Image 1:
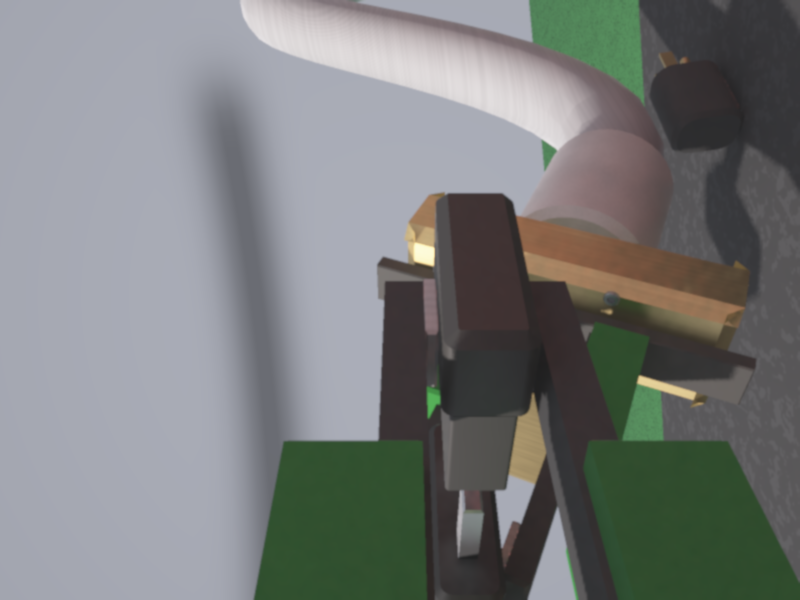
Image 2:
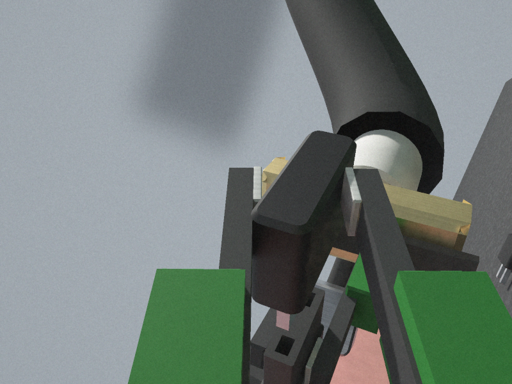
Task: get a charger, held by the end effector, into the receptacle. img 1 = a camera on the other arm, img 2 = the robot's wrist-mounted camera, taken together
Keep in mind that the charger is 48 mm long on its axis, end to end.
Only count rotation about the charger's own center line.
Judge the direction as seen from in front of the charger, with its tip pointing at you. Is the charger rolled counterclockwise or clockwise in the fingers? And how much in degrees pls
counterclockwise, 24 degrees
